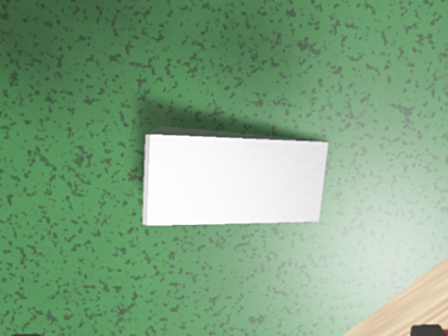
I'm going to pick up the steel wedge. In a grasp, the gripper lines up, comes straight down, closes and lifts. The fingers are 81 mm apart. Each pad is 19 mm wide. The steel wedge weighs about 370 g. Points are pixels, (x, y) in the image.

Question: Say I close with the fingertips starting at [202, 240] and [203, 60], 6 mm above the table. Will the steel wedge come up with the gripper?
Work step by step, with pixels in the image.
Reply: Way in: clear.
The fingers overlap it by 20 mm from their tips.
Width at the pads: 37 mm
Once gripped, the pads press on it head-on.
Weight: about 370 g
Center of mass: [216, 176], 7 mm horizontally from the middle of where it's gripped
The pads can hold that.
Answer: Yes
